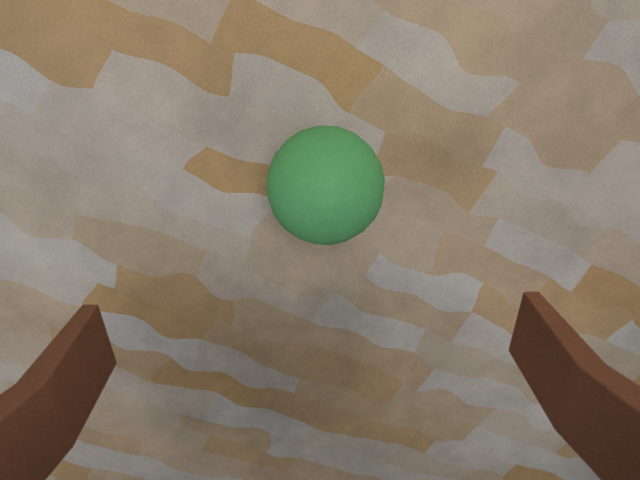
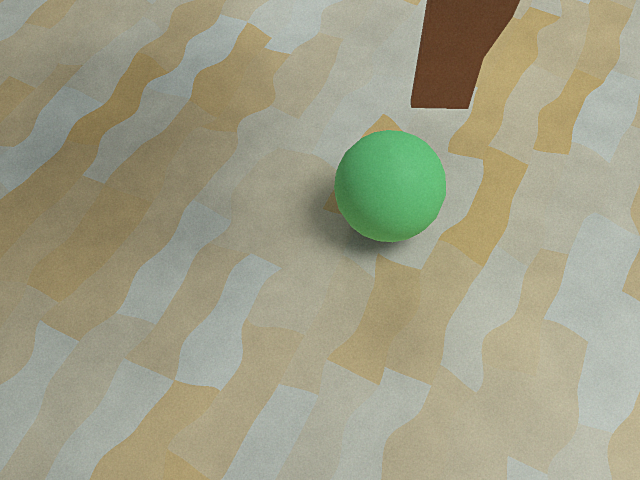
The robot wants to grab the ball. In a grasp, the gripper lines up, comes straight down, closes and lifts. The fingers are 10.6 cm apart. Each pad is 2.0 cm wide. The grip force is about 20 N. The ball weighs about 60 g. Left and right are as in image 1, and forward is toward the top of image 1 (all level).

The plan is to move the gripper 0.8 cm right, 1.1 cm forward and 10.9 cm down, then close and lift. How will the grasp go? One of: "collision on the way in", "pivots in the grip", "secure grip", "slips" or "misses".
secure grip
